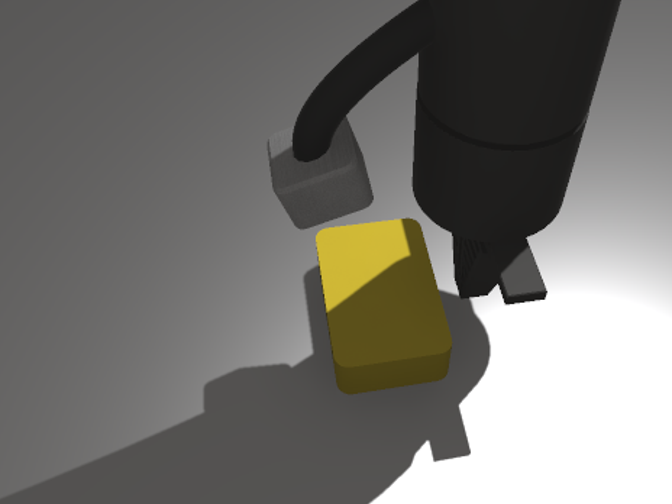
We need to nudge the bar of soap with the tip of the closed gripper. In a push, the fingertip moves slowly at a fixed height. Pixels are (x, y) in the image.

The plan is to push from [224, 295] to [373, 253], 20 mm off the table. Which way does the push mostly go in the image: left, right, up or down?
right

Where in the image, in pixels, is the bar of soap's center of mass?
[380, 301]

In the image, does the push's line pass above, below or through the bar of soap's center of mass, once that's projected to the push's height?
Above it

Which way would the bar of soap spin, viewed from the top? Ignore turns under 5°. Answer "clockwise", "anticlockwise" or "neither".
clockwise
